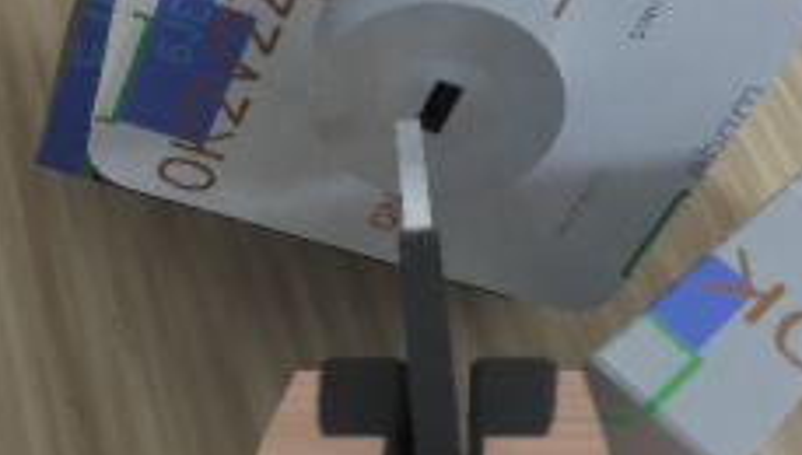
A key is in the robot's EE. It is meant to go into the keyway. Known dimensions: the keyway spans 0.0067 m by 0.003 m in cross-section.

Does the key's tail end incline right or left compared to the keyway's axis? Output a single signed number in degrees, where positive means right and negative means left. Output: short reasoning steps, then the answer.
Tip at (408, 127)
30 mm back along its center line: (429, 349)
If it were straight, that would be at (409, 356)
The difference has a component of 19.7 px right
At about 11.65 px/mm, that's 19.7 / 11.65 = 1.7 mm
Its tail end leans asin(1.7 / 30) = 3° that way, so its tip points left
Final answer: 3
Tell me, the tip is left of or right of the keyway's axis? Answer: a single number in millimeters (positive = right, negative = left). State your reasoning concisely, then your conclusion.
Tip at (408, 127), keyway at (438, 107)
Gap along the axis ≈ 2.7 mm
Pushed straight in, it lands at (408, 109)
Its miss has a component of 29.5 px left
Scale that way ≈ 10.04 px/mm
Offset = 29.5 / 10.04 = 2.9 mm
Final answer: -2.9
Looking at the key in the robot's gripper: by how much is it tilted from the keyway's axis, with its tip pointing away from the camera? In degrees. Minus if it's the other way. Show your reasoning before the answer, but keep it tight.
If it were straight, the key would be seen about 41° from end-on
It's seen about 39° from end-on
Its tail end leans 41 - 39 = 2° closer to the camera, so its tip points farther from the camera
Final answer: 2
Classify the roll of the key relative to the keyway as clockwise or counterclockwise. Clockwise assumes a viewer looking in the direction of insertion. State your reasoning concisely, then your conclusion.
Across its tip, its midline runs from (396, 128) to (420, 126)
Matched to the keyway, that would run from (397, 124) to (419, 131)
So it's rolled about 26° counterclockwise
Final answer: counterclockwise
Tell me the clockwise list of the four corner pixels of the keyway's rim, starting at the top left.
(437, 78), (465, 87), (438, 135), (411, 126)
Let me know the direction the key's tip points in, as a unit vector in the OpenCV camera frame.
[-0.12, -0.72, 0.68]
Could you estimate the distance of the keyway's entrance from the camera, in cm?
16.2 cm
